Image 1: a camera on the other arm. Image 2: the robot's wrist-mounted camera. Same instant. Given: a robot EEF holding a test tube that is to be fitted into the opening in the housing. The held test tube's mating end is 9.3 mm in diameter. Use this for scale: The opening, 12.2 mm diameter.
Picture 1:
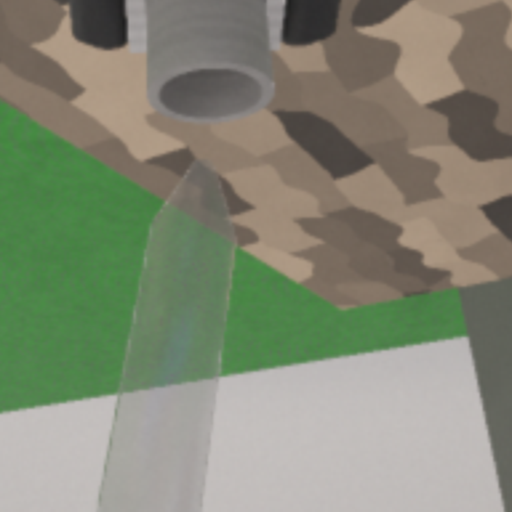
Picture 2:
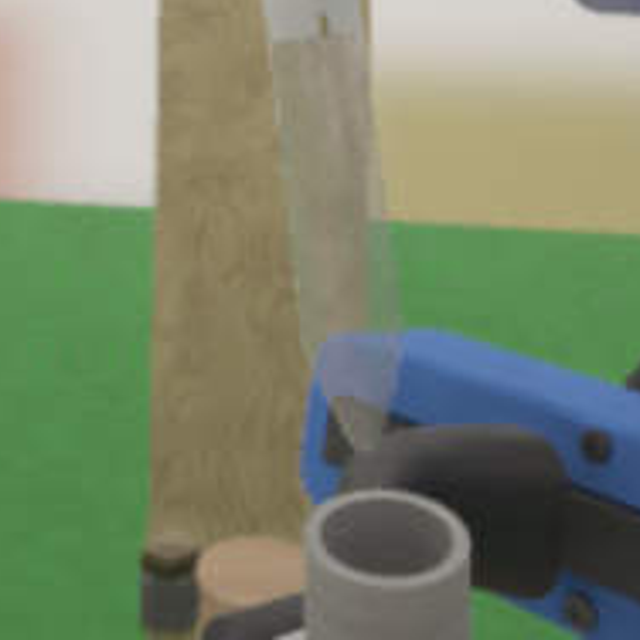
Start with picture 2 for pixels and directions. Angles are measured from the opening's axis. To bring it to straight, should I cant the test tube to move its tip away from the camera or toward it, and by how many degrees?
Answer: Tip away from the camera, 8.7°

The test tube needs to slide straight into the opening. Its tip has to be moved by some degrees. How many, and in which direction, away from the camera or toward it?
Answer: 8.7 degrees, away from the camera.

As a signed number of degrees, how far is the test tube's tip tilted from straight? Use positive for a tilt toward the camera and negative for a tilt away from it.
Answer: +8.7°

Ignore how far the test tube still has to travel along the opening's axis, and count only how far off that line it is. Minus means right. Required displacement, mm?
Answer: -1.7 mm

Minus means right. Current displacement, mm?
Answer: 1.7 mm

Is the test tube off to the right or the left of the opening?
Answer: It's off to the left.

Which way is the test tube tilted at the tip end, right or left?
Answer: Right
